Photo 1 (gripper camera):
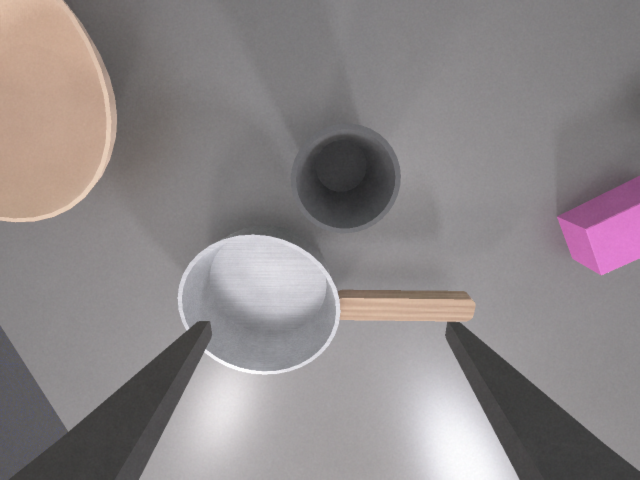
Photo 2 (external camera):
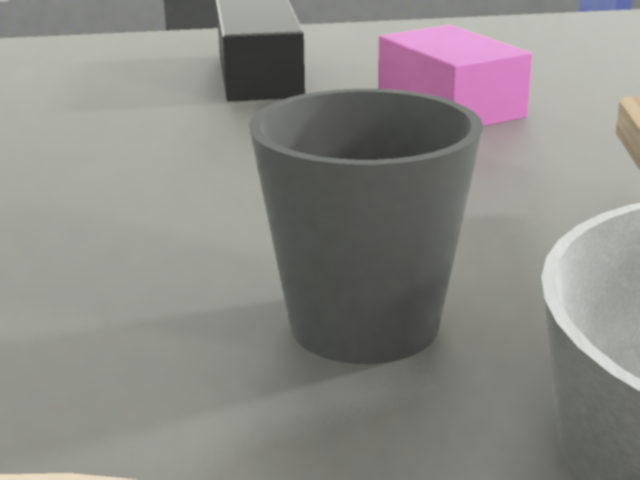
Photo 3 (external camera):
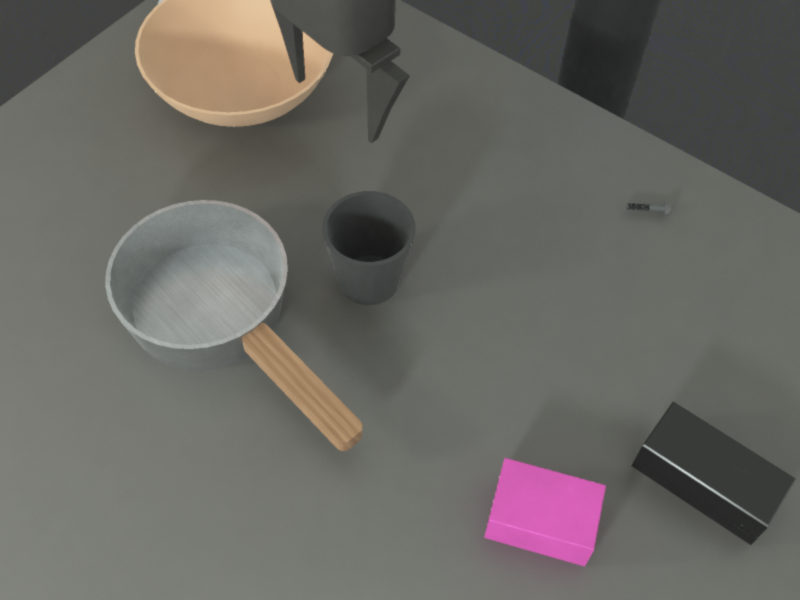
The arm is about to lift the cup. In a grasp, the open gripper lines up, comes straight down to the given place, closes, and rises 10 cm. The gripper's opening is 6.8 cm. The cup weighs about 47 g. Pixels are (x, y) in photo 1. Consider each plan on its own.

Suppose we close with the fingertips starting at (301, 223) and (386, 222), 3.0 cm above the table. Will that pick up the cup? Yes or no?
No

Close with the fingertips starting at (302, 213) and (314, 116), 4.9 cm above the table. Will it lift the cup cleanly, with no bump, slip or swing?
No.
